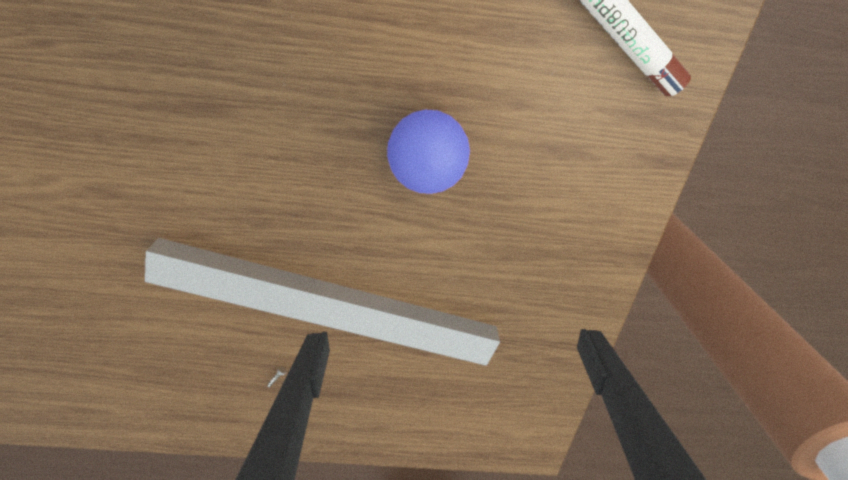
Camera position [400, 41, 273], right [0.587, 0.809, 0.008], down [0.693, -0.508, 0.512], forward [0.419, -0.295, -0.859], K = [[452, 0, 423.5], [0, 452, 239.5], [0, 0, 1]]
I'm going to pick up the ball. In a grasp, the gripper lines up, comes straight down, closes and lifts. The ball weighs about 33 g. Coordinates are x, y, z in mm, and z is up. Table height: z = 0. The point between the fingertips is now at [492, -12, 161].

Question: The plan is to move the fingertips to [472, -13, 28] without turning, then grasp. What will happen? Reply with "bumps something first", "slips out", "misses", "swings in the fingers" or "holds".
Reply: holds

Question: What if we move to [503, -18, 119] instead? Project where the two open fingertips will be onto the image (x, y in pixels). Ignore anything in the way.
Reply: [352, 292] and [546, 290]

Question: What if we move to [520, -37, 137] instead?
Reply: [337, 366] and [535, 363]
